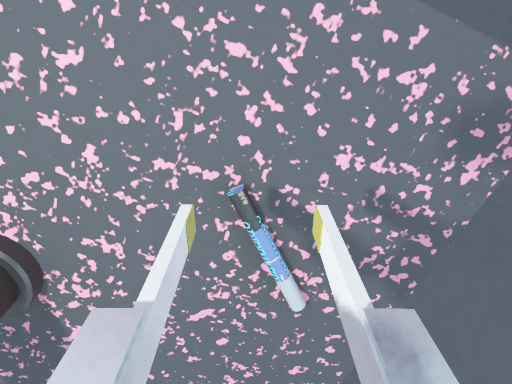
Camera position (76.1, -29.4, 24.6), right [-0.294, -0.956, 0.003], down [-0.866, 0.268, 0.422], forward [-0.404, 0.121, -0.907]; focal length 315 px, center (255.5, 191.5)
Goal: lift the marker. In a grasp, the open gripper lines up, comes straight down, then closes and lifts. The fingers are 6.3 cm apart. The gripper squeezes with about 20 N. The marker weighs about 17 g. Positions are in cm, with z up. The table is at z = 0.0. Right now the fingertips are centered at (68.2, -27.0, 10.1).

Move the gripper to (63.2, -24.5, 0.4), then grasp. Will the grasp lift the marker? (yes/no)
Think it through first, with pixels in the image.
Open fingertips: (209, 217) and (280, 218)
Their height above the table: 0.4 cm
Way in: clear.
The fingers overlap it by 1.2 cm from their tips.
Width at the pads: 2.7 cm
Once gripped, the pads press on it head-on.
Weight: about 17 g
Center of mass: (270, 252), 3.8 cm horizontally from the middle of where it's gripped
The pads can hold that.
Answer: yes
